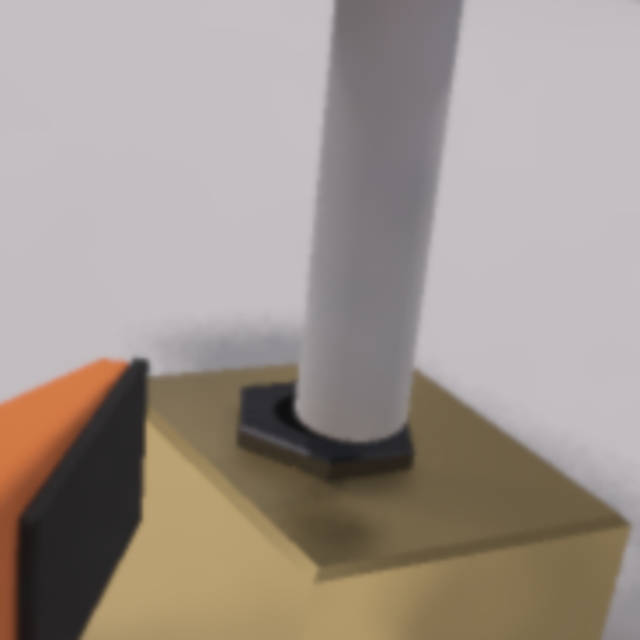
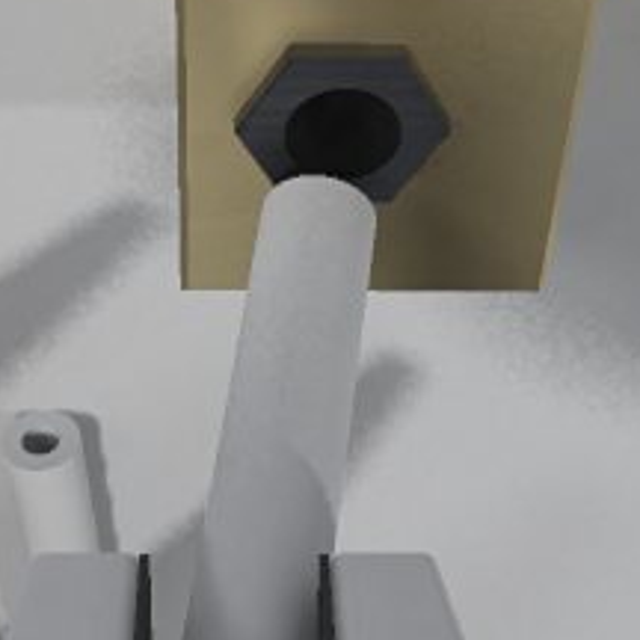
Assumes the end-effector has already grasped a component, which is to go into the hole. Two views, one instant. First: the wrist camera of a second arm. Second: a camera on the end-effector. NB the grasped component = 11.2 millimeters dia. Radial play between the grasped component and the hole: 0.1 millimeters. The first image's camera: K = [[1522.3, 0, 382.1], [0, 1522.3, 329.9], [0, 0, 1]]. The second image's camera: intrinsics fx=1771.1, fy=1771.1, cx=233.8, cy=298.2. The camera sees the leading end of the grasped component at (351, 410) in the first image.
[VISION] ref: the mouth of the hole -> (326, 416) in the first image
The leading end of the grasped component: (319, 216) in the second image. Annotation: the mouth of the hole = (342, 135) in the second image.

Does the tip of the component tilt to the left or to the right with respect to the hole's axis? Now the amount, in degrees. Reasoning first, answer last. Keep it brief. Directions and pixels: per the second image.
Tip at (319, 216)
30 mm back along its center line: (279, 465)
If it were straight, that would be at (330, 451)
The difference has a component of 52.2 px to the left
At about 11.57 px/mm, that's 52.2 / 11.57 = 4.5 mm
Its back end leans asin(4.5 / 30) = 9° that way, so its tip points to the right
Final answer: 9° right

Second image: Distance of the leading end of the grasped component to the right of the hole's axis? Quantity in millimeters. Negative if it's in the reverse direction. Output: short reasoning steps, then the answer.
Tip at (319, 216), hole at (342, 135)
Gap along the axis ≈ 4.2 mm
Pushed straight in, it lands at (317, 188)
Its miss has a component of 28.3 px to the left
Scale that way ≈ 10.2 px/mm
Offset = 28.3 / 10.2 = 2.8 mm
Final answer: -2.8

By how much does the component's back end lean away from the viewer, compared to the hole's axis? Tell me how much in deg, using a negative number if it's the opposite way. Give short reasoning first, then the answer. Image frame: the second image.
Tip at (319, 216)
30 mm back along its center line: (279, 465)
If it were straight, that would be at (330, 451)
The difference has a component of 15.5 px away from the viewer
At about 7.47 px/mm, that's 15.5 / 7.47 = 2.1 mm
Its back end leans asin(2.1 / 30) = 4° that way, so its tip points toward the viewer
Final answer: 4

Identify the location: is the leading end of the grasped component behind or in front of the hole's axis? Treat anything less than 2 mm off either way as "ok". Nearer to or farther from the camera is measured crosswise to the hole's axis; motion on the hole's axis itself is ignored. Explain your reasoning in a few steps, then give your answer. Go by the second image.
The second image: tip at (319, 216), hole at (342, 135)
The first image: tip at (351, 410), hole at (326, 416)
Let g be the gap along the axis, d the offset away from the second image's camera, and s the offset to the right in the second image
s ≈ -2.8 mm
In the second image it looks 7.7 mm out along the axis: 0.64 g + 0.77 d + 0.01 s = 7.7
In the first image it looks 1.1 mm out along the axis: 0.91 g - 0.3 d + 0.27 s = 1.1
Solving: g = 4.2 mm, d = 6.5 mm
Final answer: Behind
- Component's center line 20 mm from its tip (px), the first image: (372, 231)
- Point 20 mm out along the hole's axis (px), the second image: (352, 279)
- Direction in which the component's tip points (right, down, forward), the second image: [0.14, -0.75, 0.64]
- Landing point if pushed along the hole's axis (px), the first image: (344, 447)
